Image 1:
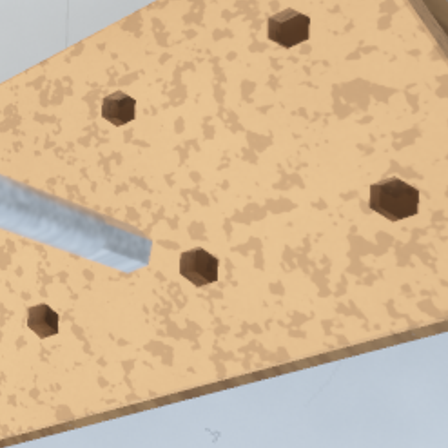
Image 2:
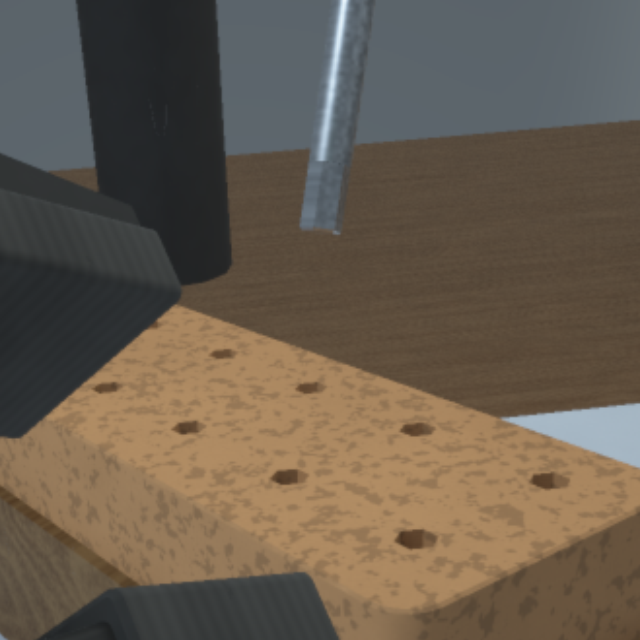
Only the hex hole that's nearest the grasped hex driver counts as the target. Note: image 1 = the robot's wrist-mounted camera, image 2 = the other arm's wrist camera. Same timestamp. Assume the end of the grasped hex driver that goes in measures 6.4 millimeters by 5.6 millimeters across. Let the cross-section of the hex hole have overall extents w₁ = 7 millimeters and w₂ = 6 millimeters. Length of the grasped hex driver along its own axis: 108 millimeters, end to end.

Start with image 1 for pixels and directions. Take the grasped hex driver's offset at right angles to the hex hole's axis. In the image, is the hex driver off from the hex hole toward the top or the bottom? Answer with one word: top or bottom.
top
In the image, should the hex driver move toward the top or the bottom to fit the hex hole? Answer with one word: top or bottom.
bottom
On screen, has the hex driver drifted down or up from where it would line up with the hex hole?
Up
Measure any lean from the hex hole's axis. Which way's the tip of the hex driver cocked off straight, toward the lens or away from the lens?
Toward
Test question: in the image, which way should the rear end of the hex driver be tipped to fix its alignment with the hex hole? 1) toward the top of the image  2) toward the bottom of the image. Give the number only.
2
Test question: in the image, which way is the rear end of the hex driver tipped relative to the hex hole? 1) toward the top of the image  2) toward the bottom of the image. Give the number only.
1
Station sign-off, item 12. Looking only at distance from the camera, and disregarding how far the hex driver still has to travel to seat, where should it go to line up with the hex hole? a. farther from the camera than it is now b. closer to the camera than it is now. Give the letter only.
a
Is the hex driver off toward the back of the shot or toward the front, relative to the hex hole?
Toward the front
